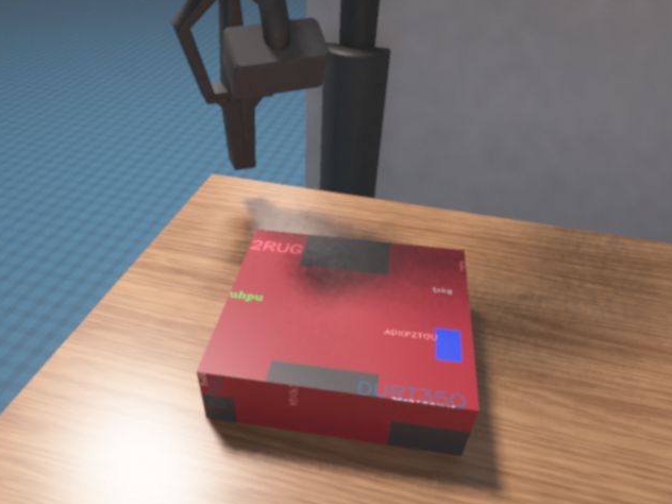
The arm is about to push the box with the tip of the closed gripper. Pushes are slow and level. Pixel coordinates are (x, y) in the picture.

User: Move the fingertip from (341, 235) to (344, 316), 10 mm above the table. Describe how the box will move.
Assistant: It slides along with almost no turn.
